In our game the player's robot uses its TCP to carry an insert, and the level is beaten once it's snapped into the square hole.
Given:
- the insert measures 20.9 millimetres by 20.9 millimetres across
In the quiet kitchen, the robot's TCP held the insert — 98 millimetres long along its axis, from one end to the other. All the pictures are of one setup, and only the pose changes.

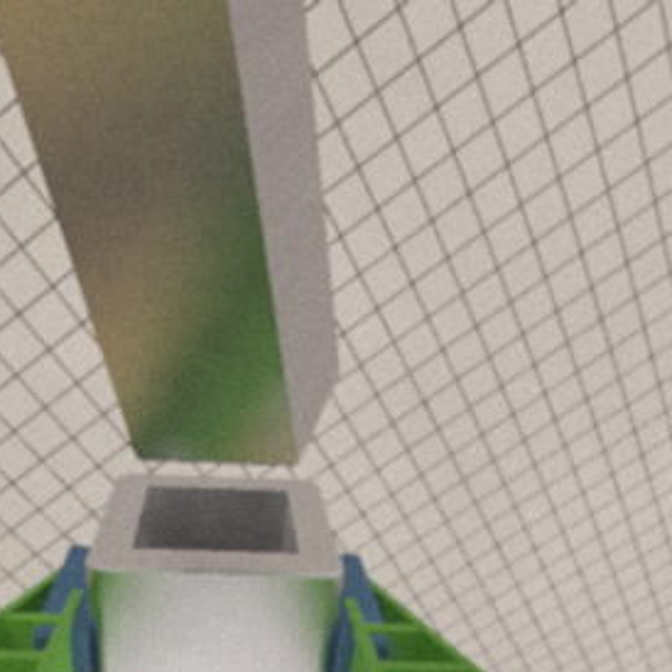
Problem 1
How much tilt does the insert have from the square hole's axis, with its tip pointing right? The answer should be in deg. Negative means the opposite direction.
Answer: 13

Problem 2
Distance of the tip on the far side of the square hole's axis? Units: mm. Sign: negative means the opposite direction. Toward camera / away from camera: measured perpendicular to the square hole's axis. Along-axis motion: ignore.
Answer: -1.1

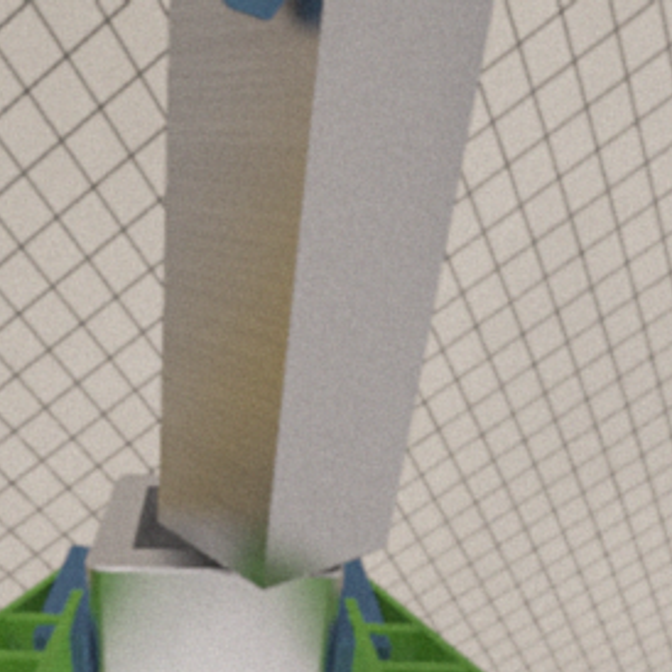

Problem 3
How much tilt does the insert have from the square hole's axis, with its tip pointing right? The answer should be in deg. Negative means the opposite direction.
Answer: -2

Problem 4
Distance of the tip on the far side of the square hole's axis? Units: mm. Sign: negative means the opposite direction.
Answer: -8.3

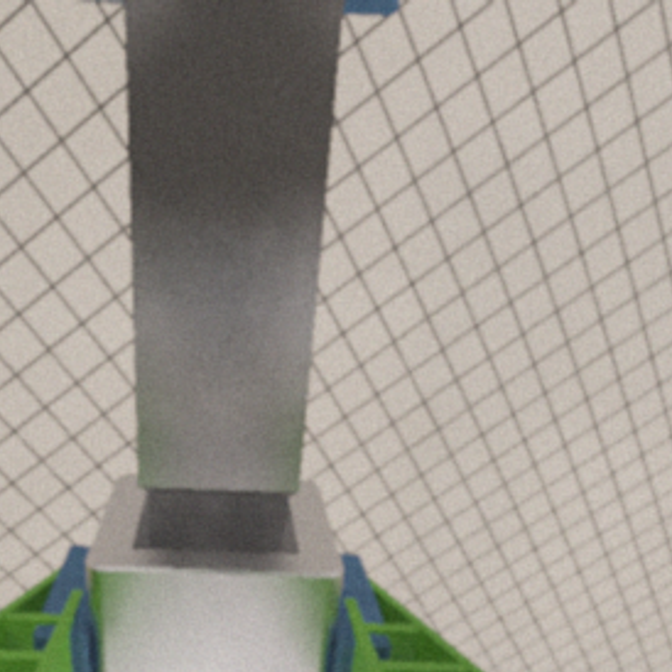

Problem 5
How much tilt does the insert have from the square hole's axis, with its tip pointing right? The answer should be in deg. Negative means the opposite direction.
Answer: 0

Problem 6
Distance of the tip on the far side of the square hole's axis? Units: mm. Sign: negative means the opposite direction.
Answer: 5.1

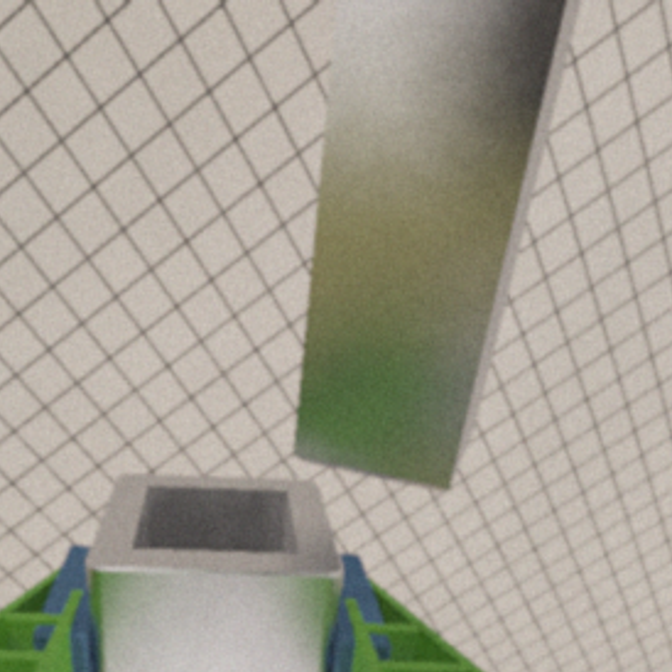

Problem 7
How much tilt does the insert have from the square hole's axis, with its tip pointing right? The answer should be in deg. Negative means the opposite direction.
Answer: -1

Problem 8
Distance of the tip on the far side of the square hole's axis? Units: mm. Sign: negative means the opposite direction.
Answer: 8.7

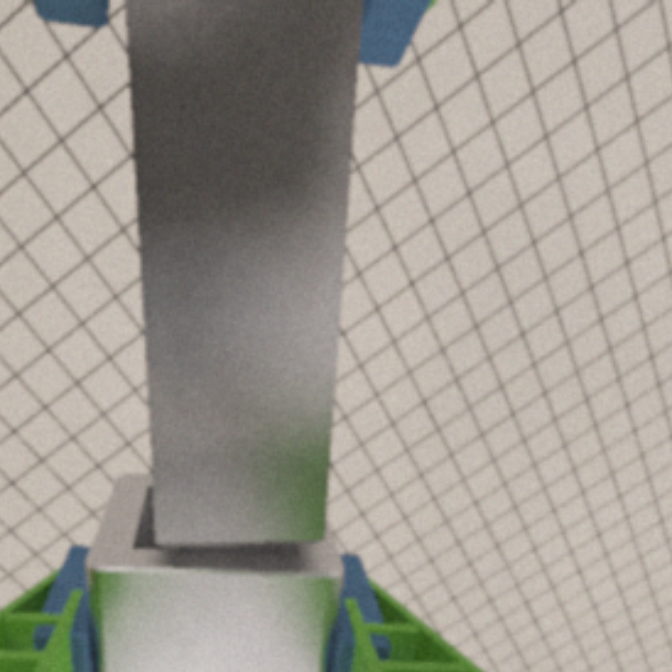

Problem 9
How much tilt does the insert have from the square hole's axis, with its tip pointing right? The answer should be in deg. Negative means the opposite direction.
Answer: 2

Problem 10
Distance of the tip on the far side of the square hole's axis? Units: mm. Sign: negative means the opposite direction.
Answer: -1.8

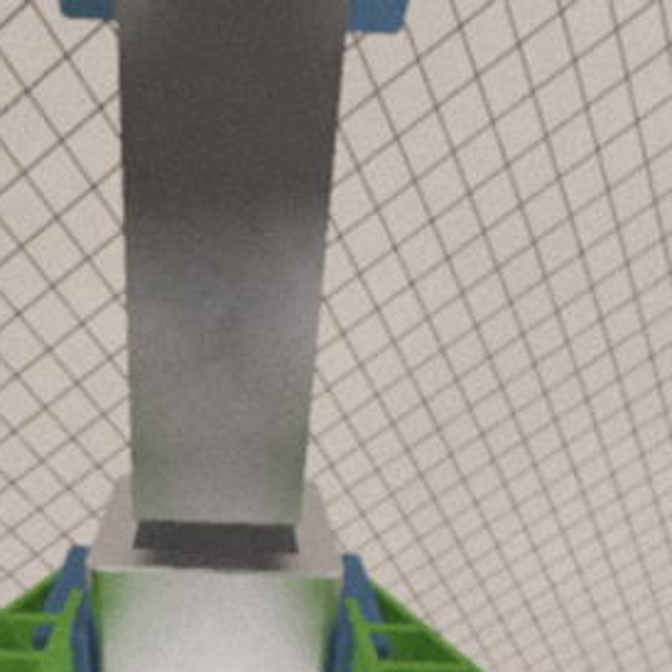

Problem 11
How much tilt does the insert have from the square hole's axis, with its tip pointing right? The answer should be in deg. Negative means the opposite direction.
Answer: 0

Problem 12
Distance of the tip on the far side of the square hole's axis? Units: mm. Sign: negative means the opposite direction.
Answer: 0.0

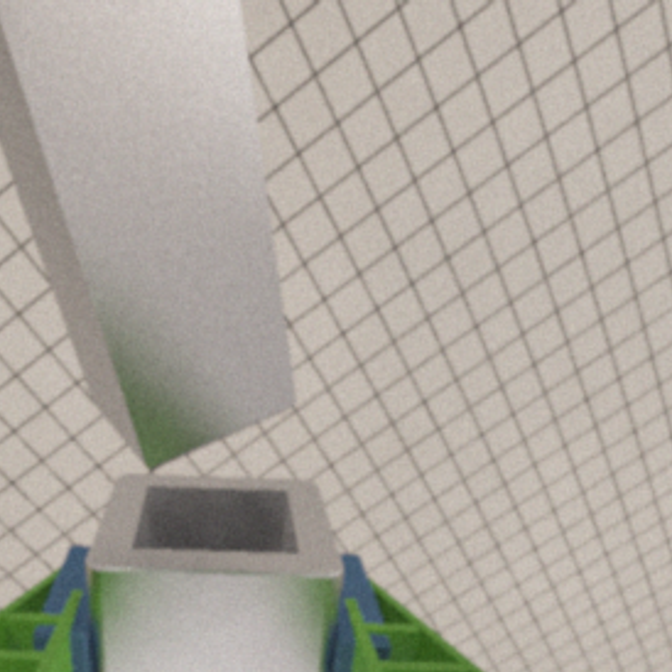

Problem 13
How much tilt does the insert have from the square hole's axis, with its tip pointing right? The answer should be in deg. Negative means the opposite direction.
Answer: 13

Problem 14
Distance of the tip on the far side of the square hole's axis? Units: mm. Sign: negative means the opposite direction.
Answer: 3.2

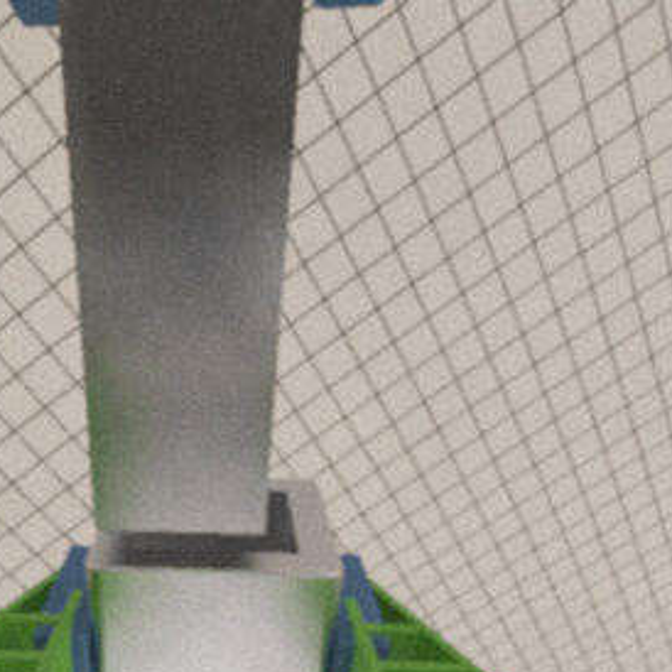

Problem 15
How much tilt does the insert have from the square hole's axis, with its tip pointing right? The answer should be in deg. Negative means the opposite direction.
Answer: 0

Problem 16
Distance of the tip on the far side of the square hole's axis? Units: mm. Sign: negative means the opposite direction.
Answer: -1.3
